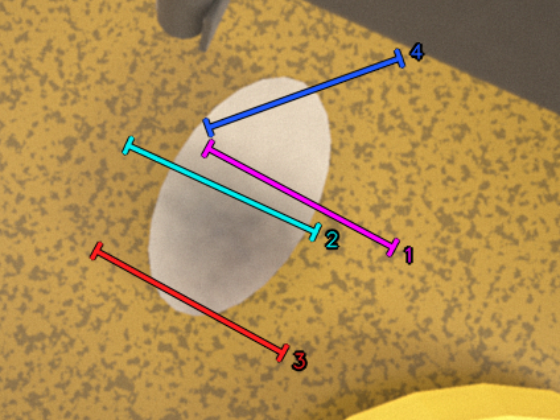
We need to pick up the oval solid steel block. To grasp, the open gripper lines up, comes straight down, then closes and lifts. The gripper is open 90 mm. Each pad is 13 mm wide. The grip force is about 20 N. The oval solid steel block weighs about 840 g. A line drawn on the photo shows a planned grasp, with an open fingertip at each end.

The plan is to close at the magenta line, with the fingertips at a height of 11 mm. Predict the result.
A finger hits the oval solid steel block on the way in.
